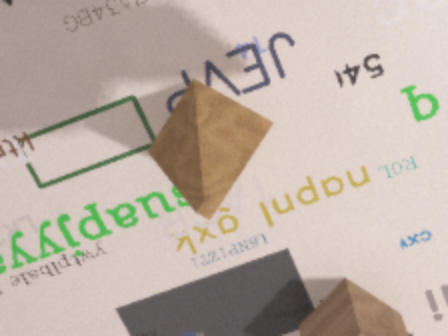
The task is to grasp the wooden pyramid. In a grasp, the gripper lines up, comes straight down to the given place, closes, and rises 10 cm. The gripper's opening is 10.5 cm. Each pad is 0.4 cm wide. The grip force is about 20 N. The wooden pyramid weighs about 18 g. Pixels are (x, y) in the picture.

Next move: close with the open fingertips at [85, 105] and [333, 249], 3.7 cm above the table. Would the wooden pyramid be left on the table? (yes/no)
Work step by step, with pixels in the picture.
Way in: clear.
The fingers overlap it by 1.6 cm from their tips.
Width at the pads: 1.5 cm
Once gripped, the pads press on it about 15° from head-on.
Weight: about 18 g
Center of mass: [209, 155], 0.3 cm horizontally from the middle of where it's gripped
The pads can hold that.
Answer: no
